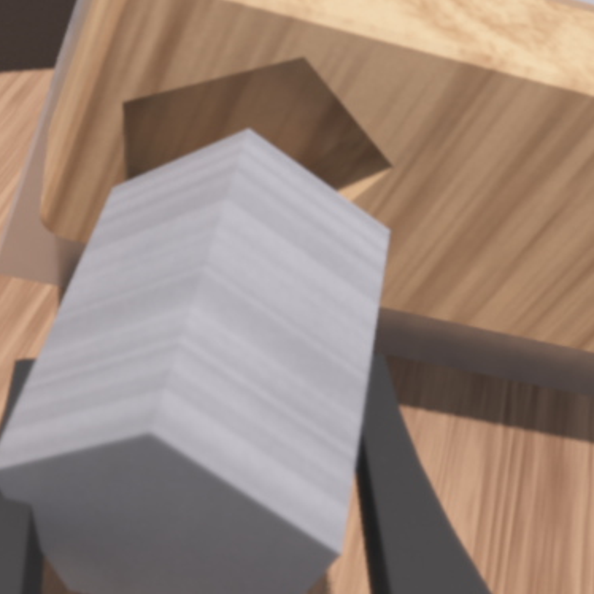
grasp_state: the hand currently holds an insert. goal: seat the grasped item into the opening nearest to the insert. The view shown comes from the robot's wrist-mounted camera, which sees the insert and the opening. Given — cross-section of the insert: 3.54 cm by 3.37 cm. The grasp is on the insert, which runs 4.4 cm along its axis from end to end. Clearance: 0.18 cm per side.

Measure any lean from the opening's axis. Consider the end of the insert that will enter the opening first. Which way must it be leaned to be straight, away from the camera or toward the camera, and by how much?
Toward the camera, 5°
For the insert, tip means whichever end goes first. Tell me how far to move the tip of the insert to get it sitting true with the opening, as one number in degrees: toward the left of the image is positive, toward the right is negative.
14°
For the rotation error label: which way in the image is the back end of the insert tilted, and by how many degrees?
Left, 14°
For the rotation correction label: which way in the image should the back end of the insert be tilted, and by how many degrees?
Right, 14°
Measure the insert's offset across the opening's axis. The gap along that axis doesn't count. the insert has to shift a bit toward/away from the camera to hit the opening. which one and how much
away, 1.3 mm
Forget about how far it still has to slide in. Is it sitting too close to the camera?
Yes
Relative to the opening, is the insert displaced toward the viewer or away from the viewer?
Toward the viewer
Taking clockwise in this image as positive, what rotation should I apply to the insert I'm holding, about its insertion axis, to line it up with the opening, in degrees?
+20°
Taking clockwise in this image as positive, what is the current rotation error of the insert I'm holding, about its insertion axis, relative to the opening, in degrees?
-20°
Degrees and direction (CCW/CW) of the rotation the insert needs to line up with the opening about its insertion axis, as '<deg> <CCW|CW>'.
20 CW
